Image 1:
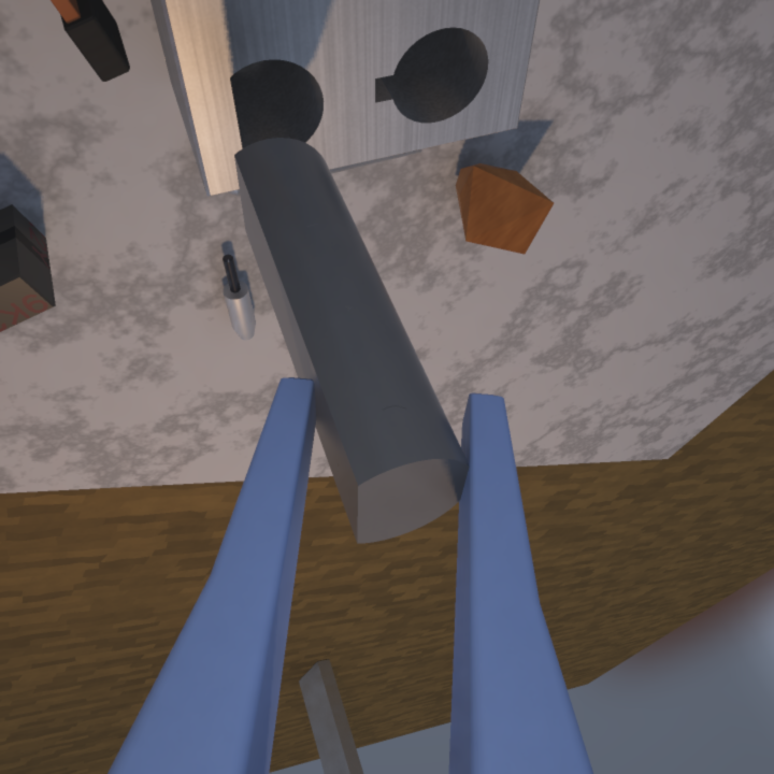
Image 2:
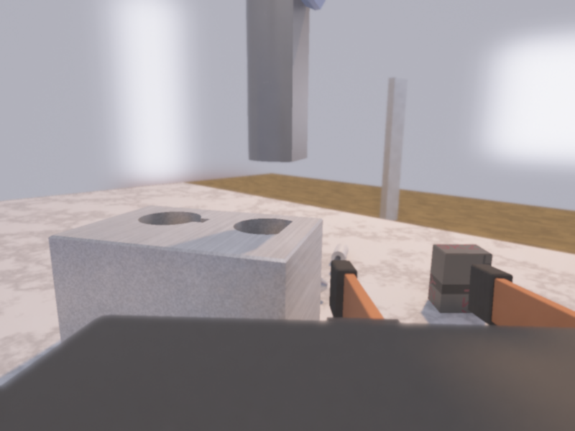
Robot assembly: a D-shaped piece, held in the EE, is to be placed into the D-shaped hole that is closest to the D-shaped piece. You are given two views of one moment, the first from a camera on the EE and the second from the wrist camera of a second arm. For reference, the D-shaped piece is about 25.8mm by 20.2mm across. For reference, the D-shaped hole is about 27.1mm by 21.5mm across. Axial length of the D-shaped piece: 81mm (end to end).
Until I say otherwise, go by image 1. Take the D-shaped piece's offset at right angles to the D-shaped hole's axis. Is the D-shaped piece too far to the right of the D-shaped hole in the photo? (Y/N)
N
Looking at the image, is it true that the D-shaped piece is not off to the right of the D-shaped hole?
Yes
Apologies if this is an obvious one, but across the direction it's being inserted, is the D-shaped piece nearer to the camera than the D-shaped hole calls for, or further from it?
nearer
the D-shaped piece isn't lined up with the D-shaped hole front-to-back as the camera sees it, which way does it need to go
back, away from the camera
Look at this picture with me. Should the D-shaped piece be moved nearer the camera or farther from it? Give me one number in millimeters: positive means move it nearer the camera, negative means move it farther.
-2 mm
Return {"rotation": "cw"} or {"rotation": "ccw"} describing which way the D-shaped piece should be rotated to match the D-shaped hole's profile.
{"rotation": "ccw"}
